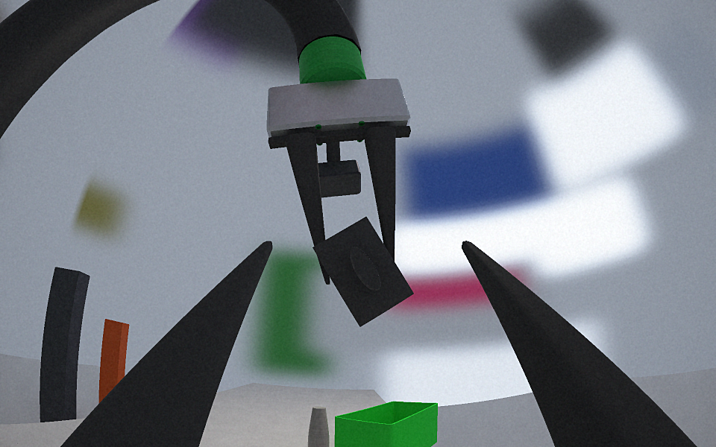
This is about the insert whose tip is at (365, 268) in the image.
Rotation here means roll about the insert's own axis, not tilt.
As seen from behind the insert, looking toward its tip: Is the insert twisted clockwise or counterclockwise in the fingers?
Clockwise

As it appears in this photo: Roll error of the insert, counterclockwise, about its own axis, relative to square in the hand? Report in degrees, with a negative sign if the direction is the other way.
24.1

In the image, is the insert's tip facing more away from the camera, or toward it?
Toward
